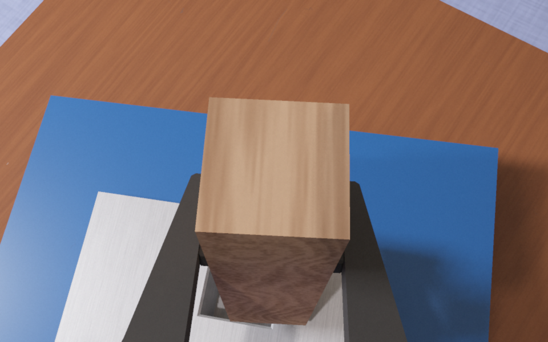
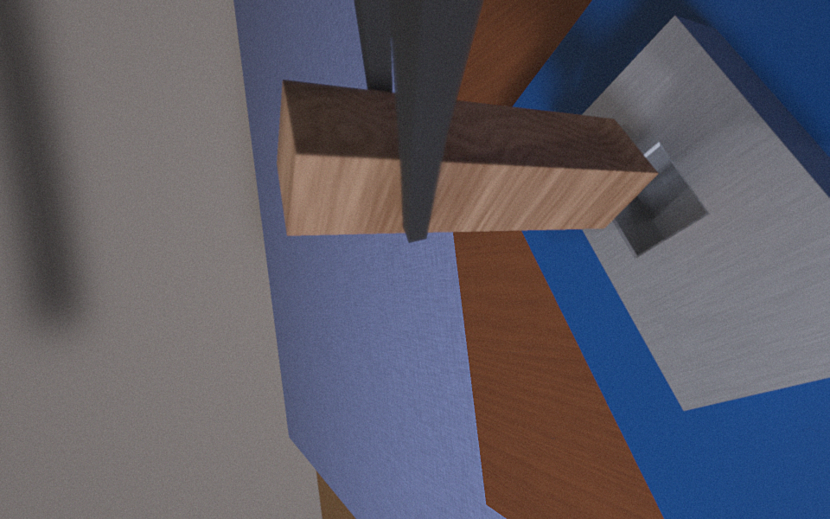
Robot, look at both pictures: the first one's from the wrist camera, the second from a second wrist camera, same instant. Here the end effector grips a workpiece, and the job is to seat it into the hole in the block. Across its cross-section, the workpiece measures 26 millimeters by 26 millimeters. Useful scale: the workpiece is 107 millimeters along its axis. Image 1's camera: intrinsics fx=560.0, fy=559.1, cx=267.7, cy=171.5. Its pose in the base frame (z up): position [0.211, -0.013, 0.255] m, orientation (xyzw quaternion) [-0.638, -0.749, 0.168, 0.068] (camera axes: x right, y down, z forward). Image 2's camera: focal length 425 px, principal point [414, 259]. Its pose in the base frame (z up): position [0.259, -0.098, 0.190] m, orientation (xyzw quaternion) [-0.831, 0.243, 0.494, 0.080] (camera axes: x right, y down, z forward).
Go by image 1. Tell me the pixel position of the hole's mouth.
[241, 284]

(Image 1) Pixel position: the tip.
[269, 285]

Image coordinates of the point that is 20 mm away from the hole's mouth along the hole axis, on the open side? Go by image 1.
[232, 275]

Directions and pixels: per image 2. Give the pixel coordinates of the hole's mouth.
[646, 202]

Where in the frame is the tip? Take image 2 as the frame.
[609, 174]

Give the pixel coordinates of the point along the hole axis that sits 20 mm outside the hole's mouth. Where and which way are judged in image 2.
[609, 205]

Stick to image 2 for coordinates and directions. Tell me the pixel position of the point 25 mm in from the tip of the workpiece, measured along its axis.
[551, 172]

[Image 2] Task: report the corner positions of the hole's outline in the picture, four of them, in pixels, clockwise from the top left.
[598, 194], [658, 145], [705, 213], [635, 255]

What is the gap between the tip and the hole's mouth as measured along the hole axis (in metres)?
0.0113

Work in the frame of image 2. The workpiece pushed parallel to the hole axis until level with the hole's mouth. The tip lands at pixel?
[629, 174]

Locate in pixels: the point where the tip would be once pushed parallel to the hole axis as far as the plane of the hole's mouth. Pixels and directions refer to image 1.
[273, 290]

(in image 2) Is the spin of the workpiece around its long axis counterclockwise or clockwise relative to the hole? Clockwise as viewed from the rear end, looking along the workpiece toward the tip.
Counterclockwise

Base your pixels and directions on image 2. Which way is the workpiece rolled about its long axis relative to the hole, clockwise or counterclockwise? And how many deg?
7.5° counterclockwise

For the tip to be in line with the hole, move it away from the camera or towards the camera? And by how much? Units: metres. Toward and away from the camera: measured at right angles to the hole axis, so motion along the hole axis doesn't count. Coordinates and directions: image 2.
0.0067 m towards

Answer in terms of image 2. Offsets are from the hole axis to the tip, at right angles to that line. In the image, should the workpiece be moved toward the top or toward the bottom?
Bottom

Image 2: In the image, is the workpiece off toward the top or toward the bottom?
Top

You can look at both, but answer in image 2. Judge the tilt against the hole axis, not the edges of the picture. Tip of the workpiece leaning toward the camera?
Yes

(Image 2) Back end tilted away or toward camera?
away

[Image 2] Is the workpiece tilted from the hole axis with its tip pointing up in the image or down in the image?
Down

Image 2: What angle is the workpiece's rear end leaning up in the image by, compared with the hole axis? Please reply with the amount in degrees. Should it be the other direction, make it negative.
+2.7

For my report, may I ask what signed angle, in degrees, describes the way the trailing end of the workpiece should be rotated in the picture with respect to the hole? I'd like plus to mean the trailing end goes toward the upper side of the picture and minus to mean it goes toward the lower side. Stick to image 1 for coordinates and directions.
-2.9°

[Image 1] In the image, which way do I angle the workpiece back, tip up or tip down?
Tip up
